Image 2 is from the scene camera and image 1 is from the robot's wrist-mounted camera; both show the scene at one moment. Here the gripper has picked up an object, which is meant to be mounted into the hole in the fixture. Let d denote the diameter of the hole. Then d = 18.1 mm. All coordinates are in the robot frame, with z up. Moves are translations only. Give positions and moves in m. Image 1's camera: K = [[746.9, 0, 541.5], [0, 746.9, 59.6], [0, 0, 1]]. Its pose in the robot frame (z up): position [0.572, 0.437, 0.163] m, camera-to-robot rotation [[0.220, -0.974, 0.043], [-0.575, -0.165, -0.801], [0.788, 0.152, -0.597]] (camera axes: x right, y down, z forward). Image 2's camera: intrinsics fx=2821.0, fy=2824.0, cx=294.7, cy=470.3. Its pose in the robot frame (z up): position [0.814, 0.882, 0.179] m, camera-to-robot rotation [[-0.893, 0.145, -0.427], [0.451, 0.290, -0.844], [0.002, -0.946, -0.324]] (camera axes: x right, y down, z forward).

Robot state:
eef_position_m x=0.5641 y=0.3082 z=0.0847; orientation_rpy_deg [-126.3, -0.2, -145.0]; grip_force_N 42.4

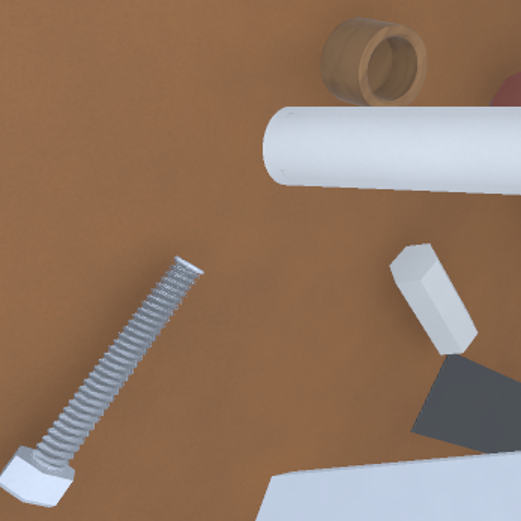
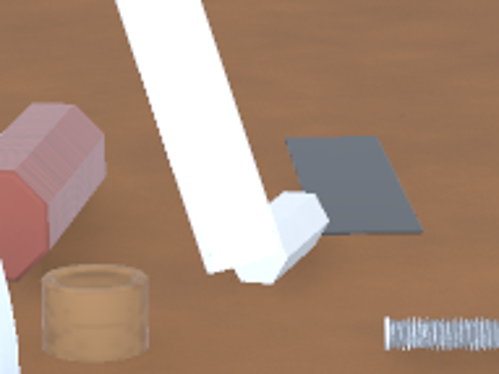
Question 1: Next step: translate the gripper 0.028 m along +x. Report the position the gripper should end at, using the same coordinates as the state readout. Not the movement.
x=0.5921 y=0.3082 z=0.0847
